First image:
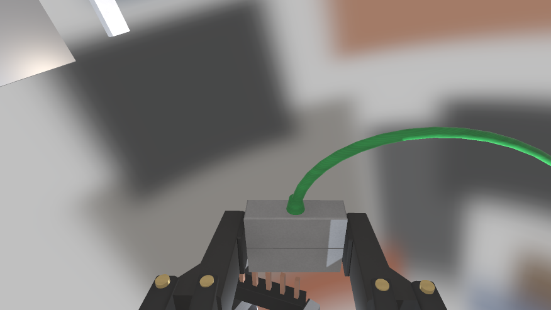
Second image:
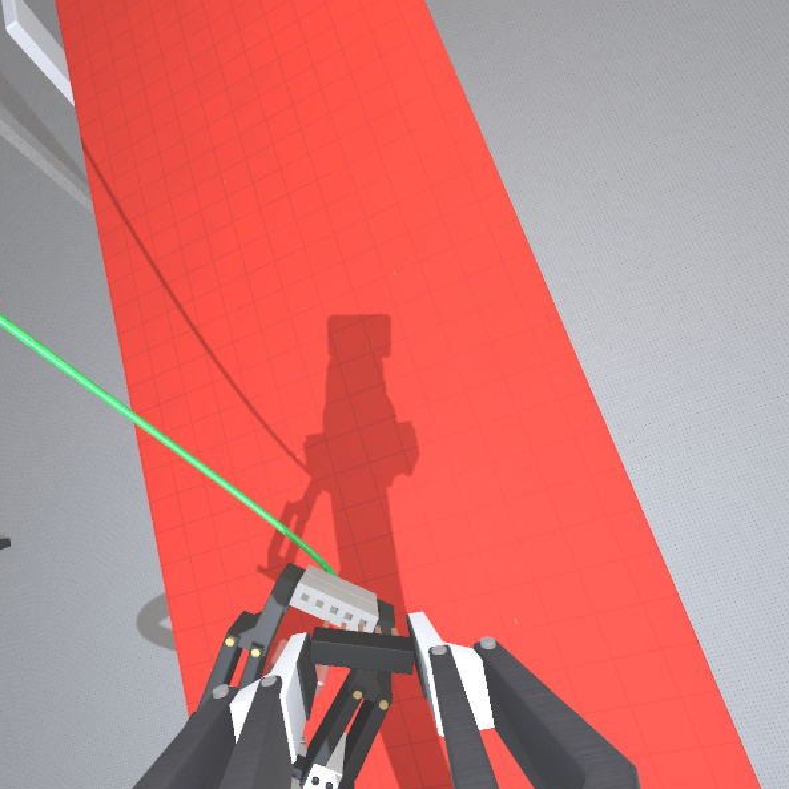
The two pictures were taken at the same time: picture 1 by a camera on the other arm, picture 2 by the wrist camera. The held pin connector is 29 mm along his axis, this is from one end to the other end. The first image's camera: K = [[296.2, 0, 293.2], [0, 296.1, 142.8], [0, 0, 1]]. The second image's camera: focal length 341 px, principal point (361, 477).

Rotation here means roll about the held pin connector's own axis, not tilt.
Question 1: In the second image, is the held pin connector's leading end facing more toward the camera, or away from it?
away

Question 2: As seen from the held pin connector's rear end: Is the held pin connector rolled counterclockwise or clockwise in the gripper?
clockwise

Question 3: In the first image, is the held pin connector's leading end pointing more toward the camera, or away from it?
toward
